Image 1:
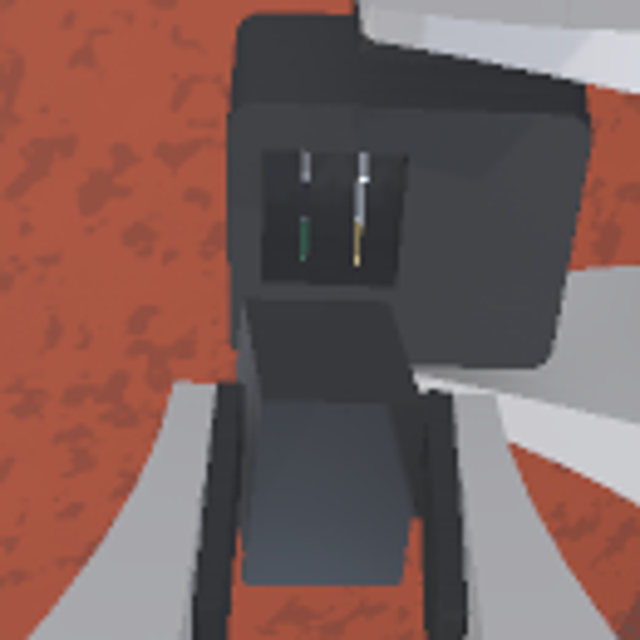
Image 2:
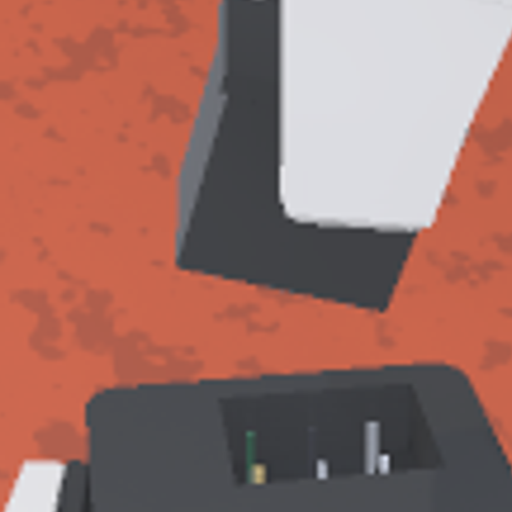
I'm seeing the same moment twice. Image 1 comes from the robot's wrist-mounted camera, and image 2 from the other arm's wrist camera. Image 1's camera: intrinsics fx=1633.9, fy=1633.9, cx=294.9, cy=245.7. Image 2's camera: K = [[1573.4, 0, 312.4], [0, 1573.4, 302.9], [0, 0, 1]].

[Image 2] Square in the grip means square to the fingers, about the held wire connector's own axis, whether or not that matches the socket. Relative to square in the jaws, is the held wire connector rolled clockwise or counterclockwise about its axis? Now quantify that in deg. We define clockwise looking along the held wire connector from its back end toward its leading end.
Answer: Clockwise, 4 deg

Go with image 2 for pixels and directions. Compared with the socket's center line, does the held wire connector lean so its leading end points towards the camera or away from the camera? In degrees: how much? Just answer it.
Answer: Away, 6 deg

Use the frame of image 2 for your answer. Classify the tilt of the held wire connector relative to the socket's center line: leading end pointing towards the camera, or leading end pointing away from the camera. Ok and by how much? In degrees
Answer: Away, 6 deg

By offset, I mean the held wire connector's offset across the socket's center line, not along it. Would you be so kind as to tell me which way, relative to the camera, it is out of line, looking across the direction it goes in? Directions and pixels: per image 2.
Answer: Away from the camera

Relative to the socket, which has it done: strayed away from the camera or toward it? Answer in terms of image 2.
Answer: away

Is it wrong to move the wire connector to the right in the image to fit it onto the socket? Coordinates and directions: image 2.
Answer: No

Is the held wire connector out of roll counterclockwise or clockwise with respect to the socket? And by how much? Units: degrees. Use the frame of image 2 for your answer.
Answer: Clockwise, 5 deg

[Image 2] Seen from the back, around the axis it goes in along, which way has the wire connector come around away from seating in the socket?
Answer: Clockwise

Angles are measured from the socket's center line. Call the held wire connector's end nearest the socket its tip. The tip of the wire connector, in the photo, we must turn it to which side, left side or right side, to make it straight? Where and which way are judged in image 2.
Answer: right

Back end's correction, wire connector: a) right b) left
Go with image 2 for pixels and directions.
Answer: b
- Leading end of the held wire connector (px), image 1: (306, 379)
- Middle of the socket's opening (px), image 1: (332, 221)
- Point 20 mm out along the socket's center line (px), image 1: (328, 358)
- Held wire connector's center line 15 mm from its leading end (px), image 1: (327, 467)
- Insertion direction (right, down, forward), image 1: [0.04, -0.69, 0.72]
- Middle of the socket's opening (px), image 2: (328, 431)
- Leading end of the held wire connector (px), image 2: (278, 246)
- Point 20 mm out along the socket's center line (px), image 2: (330, 242)
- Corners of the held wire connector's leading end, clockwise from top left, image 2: (177, 181), (370, 224), (384, 315), (174, 270)
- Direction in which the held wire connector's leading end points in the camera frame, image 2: [-0.29, 0.79, 0.55]
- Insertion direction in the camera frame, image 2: [-0.01, 0.88, 0.48]
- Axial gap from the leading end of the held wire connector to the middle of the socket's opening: 18.9 mm
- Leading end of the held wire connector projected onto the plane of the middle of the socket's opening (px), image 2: (279, 423)
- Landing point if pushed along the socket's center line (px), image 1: (311, 250)
